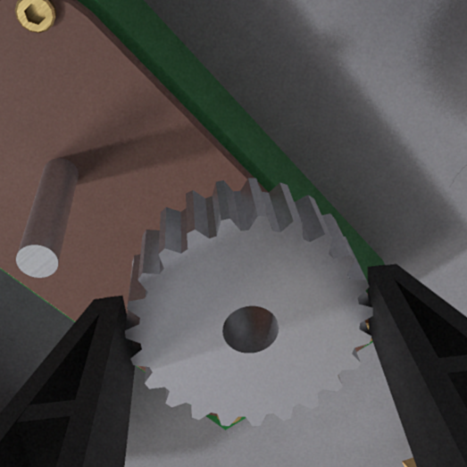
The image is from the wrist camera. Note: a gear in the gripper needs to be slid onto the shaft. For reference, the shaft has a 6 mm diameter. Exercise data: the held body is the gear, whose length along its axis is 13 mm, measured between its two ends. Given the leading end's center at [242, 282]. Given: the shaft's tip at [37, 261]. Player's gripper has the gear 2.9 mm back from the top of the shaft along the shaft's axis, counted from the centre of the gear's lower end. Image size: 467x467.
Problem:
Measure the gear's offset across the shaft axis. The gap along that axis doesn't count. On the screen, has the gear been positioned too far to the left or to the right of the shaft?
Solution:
It has been positioned too far to the right.

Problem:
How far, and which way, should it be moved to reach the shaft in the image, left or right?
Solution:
30 mm left

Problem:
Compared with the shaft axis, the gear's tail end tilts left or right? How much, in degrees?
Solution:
left, 1°

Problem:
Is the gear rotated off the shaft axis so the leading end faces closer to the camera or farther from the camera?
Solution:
farther

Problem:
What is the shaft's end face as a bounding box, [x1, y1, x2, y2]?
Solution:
[16, 245, 58, 277]

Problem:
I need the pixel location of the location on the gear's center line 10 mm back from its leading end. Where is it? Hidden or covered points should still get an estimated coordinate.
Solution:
[248, 318]

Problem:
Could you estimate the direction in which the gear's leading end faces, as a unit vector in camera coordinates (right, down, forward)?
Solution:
[-0.07, -0.46, 0.88]

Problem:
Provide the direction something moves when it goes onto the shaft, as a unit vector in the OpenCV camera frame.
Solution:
[-0.06, -0.60, 0.80]

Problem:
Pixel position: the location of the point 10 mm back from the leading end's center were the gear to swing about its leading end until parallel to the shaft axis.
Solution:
[247, 328]

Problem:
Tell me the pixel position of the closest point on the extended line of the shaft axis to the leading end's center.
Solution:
[33, 273]
